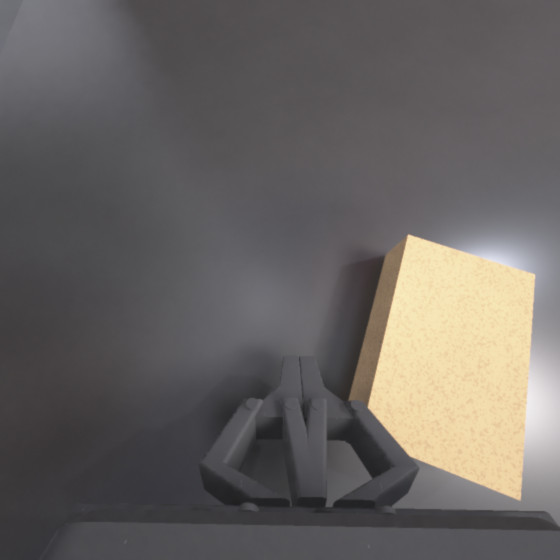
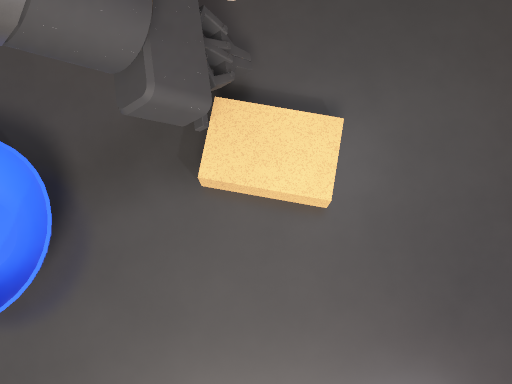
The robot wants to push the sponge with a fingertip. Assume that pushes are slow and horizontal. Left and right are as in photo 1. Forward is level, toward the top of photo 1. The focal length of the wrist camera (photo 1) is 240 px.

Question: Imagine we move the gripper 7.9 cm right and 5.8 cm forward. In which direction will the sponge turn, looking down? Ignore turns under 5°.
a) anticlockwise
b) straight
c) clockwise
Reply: c

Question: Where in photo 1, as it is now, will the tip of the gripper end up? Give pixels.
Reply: [432, 260]

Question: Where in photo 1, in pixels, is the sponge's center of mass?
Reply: [437, 348]

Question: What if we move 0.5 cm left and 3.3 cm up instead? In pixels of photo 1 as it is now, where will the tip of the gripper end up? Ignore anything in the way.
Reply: [291, 371]

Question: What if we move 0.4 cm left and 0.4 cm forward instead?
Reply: [290, 358]
